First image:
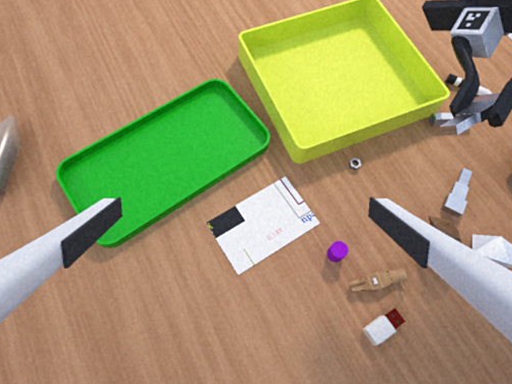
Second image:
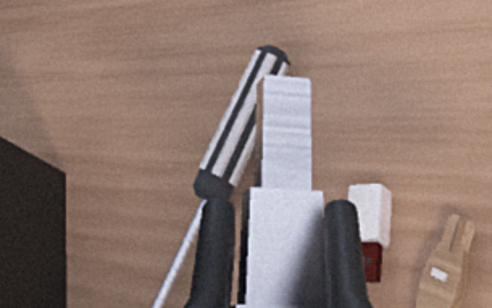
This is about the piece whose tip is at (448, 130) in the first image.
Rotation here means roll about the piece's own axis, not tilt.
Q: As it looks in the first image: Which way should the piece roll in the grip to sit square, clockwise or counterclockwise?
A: clockwise
